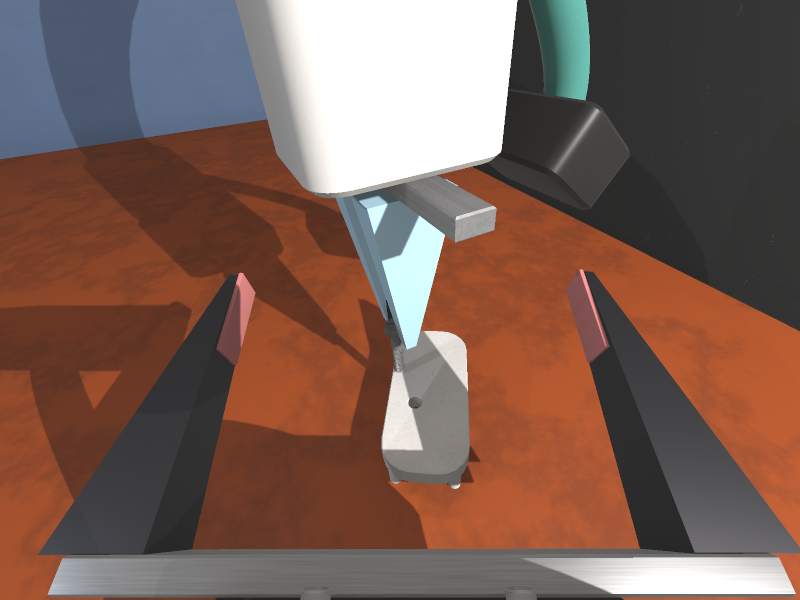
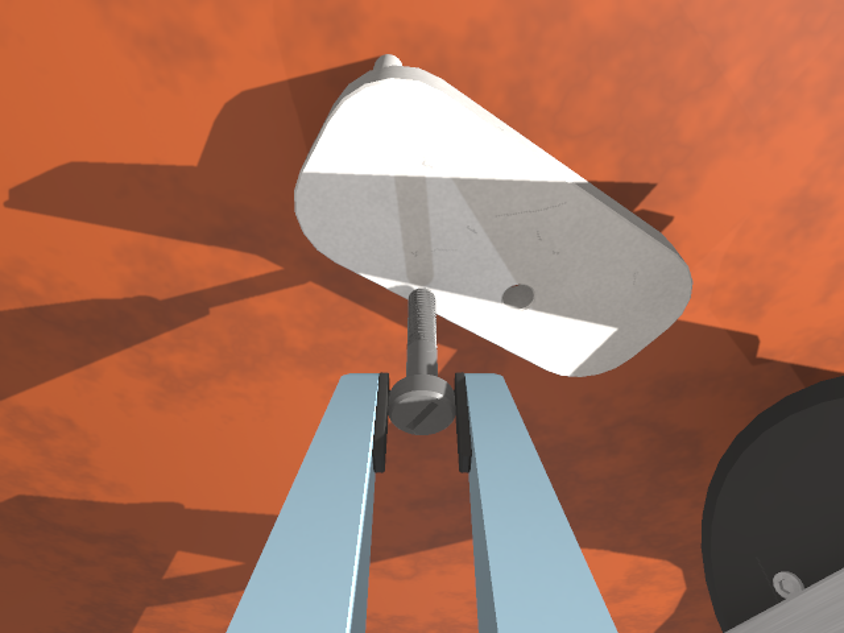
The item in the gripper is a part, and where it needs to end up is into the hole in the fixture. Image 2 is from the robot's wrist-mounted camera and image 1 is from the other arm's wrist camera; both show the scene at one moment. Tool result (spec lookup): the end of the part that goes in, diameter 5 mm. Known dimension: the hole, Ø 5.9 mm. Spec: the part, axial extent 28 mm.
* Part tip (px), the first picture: (399, 368)
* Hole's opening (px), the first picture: (414, 402)
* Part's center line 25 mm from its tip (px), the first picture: (395, 328)
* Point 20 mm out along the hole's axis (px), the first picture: (412, 371)
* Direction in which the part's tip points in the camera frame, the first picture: [0.07, 0.78, 0.62]
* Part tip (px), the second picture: (421, 298)
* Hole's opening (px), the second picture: (518, 298)
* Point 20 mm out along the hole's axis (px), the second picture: (537, 374)
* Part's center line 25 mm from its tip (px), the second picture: (421, 402)
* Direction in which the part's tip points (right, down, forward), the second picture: [0.00, -0.63, 0.78]
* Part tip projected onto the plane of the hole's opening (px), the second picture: (421, 290)
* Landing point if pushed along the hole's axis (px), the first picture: (399, 371)

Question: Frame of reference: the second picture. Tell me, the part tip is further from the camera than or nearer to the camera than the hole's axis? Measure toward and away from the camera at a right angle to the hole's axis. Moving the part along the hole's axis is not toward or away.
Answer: Nearer

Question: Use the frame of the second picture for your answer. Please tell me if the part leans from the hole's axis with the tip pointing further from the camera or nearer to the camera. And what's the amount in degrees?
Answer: 0.0°

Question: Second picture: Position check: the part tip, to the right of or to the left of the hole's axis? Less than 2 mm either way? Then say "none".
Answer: Left

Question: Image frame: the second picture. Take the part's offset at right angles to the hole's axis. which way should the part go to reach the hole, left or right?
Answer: right
